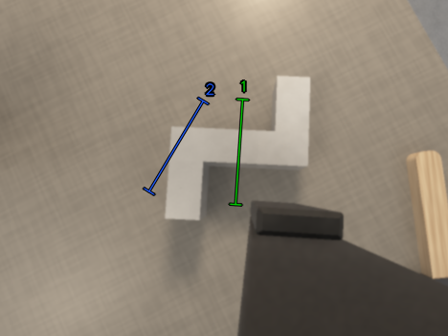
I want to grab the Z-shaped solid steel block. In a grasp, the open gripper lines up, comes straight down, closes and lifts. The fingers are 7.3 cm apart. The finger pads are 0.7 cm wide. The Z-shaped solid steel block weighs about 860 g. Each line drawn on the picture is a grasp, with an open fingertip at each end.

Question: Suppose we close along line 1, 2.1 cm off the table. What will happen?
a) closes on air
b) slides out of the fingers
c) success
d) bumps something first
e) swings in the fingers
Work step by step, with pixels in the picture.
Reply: Open fingertips: [235, 204] and [242, 99]
Way in: clear.
The fingers overlap it by 0.9 cm from their tips.
Width at the pads: 2.1 cm
Once gripped, the pads press on it head-on.
Weight: about 860 g
Center of mass: [239, 149], 0.0 cm horizontally from the middle of where it's gripped
The pads can hold that.
Answer: c
